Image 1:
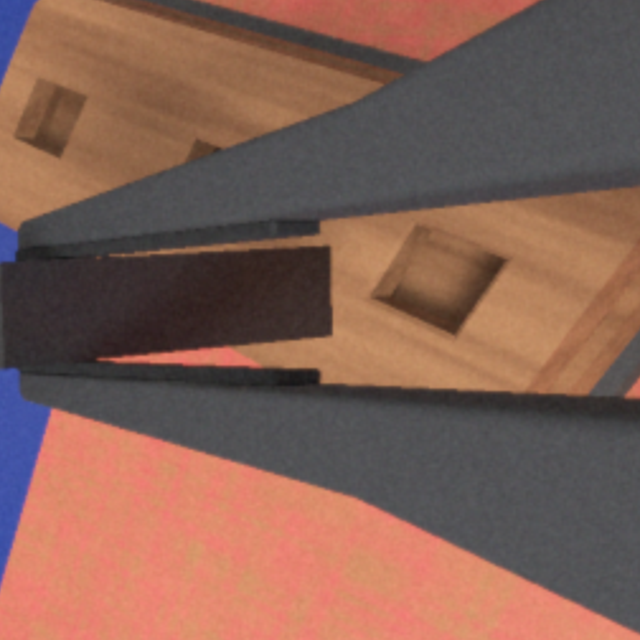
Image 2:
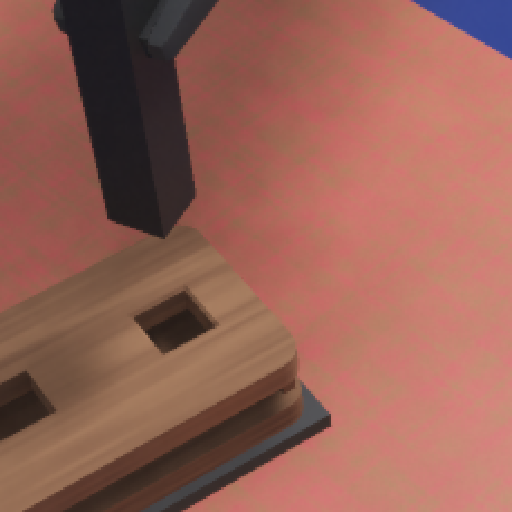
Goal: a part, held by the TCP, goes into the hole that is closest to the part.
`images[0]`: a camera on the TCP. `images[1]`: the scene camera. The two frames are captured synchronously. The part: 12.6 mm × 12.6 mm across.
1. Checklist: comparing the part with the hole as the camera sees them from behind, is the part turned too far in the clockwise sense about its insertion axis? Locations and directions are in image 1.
No

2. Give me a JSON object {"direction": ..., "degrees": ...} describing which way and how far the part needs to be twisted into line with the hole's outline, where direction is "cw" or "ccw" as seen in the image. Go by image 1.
{"direction": "cw", "degrees": 30}

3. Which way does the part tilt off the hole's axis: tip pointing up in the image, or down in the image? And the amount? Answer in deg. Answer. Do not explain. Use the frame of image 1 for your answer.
Up, 1°

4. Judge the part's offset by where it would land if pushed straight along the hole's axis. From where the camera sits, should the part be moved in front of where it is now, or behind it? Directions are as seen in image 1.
in front

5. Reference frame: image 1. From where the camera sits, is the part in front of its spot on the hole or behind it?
behind
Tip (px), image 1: (282, 292)
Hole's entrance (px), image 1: (432, 279)
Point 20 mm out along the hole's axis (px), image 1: (352, 282)
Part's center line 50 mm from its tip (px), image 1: (25, 312)
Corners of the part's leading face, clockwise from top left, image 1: (235, 252), (330, 245), (332, 336), (237, 336)
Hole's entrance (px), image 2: (173, 320)
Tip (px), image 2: (152, 207)
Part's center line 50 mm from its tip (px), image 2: (114, 6)
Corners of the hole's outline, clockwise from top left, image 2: (131, 315), (183, 288), (215, 324), (162, 352)
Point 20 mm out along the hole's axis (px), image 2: (160, 255)
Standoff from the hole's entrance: 34.8 mm
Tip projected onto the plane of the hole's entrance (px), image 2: (175, 324)
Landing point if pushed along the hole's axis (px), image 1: (425, 286)

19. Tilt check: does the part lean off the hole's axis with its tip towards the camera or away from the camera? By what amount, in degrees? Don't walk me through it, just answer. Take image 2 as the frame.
Away, 1°
